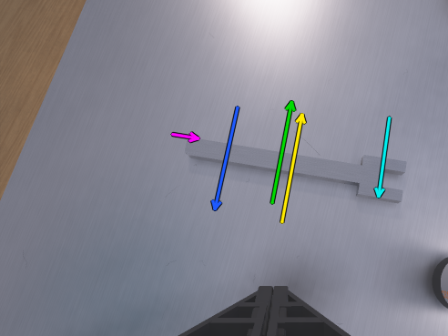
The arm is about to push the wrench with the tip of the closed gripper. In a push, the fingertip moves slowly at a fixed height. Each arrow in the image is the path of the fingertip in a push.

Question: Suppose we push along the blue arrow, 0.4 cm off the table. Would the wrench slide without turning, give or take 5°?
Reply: No

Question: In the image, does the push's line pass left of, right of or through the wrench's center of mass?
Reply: Left of it

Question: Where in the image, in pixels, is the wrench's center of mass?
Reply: (302, 166)

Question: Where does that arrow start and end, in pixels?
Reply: From (237, 107) to (214, 209)
